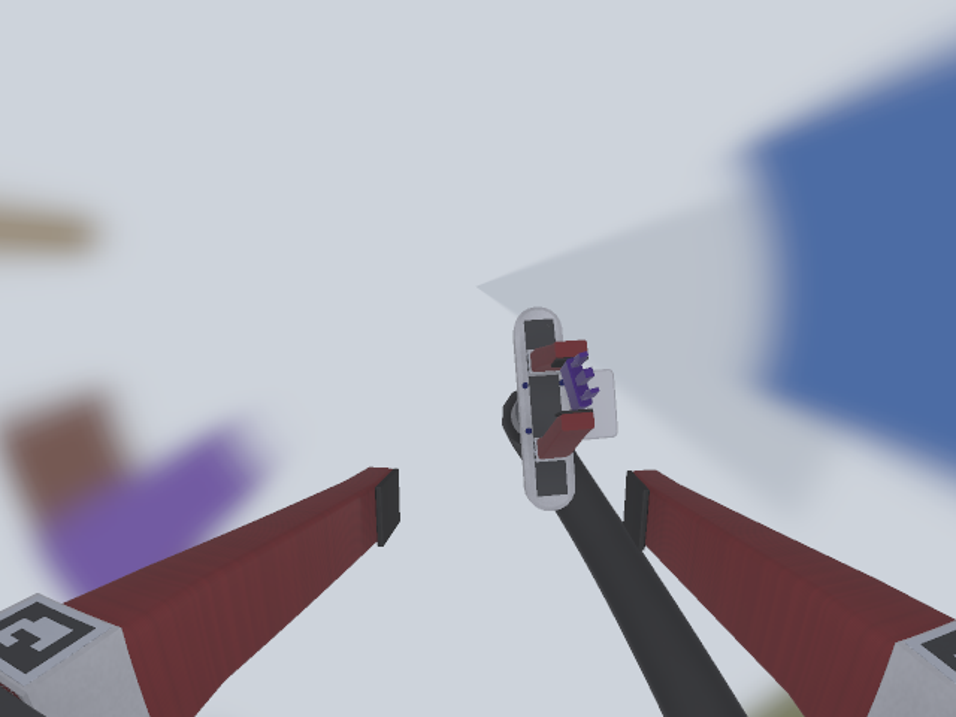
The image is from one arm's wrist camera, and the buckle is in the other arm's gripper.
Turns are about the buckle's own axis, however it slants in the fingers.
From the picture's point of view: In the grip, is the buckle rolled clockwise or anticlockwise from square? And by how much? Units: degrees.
Anticlockwise, 11.0°
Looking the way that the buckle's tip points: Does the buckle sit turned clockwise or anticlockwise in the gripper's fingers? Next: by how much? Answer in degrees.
Clockwise, 11.0°
